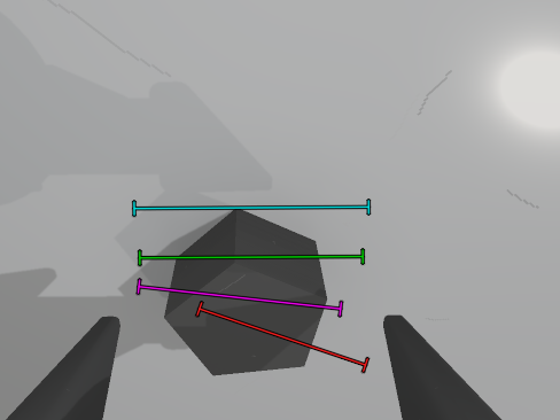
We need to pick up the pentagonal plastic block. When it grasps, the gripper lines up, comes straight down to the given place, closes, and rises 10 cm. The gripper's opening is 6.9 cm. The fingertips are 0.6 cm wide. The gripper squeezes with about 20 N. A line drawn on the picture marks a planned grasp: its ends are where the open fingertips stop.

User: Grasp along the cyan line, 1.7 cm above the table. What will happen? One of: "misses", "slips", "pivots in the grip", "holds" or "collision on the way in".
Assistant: misses
